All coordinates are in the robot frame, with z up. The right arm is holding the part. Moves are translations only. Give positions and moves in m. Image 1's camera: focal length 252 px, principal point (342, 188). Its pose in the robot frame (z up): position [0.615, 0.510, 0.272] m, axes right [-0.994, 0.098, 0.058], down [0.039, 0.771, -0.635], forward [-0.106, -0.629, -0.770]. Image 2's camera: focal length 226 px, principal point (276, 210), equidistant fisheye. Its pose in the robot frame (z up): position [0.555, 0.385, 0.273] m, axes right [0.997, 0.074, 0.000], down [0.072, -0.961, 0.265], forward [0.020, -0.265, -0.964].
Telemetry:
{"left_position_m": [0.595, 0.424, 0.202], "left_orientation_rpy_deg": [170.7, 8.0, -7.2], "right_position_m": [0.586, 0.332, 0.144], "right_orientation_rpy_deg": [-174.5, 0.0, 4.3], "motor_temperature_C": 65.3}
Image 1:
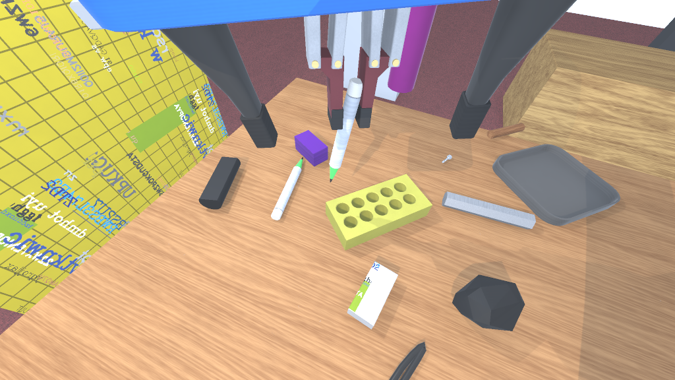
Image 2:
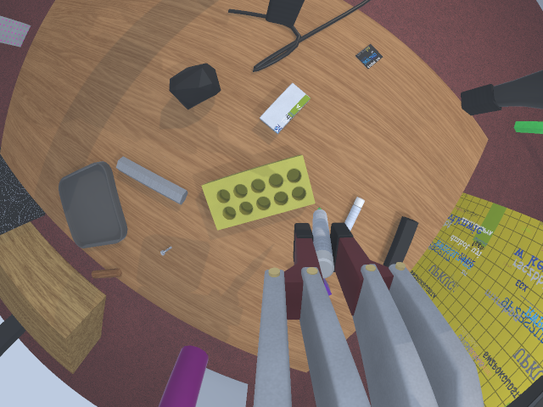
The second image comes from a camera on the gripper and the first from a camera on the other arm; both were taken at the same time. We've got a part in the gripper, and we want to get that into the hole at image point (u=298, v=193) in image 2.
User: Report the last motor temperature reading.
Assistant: 65.3 C
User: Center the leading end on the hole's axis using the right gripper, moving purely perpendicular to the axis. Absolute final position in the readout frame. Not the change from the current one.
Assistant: [0.570, 0.335, 0.144]
